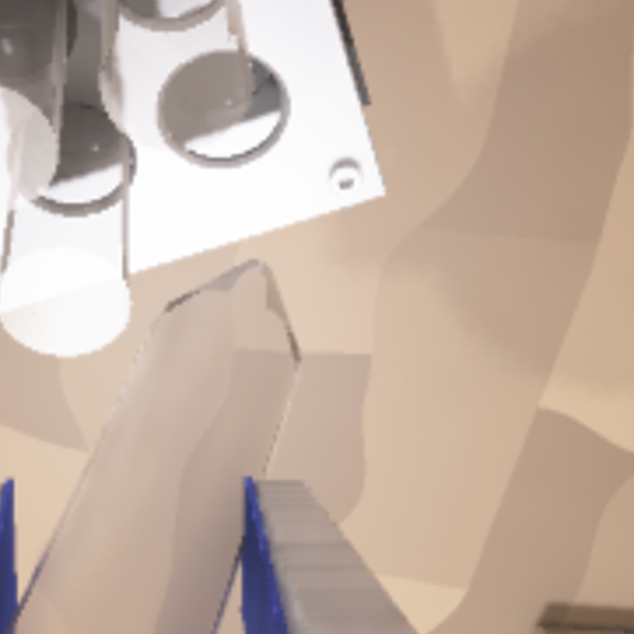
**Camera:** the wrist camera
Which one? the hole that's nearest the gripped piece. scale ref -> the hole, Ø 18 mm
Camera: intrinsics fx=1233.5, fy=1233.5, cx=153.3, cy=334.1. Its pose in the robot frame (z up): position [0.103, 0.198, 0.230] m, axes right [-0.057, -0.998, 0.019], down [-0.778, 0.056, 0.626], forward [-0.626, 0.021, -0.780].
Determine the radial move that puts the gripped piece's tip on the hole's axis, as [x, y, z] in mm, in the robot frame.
[0.2, 1.5, 0.0]
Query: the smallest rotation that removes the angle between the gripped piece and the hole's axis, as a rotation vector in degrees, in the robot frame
[18, 0, 0]
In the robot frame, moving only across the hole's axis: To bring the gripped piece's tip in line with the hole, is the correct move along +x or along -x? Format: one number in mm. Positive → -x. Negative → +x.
0
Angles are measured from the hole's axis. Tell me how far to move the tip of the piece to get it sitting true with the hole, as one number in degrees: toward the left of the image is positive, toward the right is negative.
18°
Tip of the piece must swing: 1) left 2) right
1
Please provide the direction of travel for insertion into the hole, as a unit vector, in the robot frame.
[0.00, 0.00, -1.00]
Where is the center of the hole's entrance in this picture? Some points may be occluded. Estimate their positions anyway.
(223, 111)
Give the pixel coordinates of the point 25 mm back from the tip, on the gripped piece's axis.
(203, 407)
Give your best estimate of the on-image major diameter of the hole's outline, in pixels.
122
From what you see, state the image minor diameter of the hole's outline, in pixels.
108
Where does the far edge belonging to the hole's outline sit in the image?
(230, 163)
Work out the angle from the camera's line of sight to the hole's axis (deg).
29
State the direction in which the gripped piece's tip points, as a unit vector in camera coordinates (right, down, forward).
[0.29, -0.61, 0.74]
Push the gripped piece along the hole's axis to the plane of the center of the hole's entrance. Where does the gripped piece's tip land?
(233, 112)
